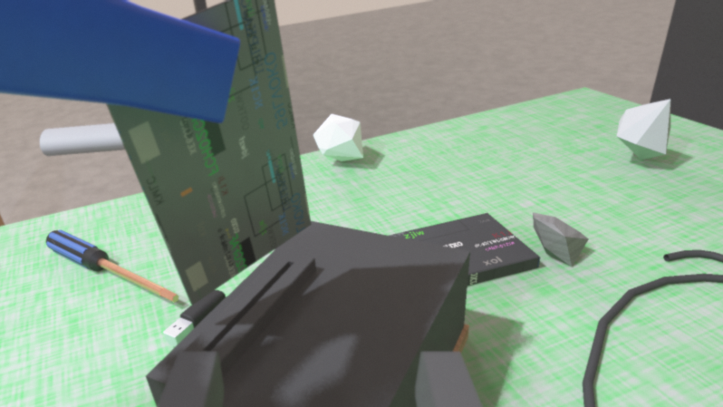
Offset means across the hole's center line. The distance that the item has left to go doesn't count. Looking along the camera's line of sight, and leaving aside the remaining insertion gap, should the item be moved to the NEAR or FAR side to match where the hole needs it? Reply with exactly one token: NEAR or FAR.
NEAR
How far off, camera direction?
4.0 mm too far from the camera.
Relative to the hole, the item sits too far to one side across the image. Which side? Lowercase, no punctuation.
right
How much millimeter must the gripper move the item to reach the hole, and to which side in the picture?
3.2 mm to the left
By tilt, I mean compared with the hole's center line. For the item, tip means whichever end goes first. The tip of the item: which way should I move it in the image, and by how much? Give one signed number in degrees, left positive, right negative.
4°
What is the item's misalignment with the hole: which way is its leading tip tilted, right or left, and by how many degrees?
Right, 4 degrees
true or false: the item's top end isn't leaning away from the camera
true
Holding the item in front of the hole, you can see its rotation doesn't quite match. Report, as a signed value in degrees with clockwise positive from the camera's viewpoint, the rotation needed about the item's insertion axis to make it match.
-21 degrees
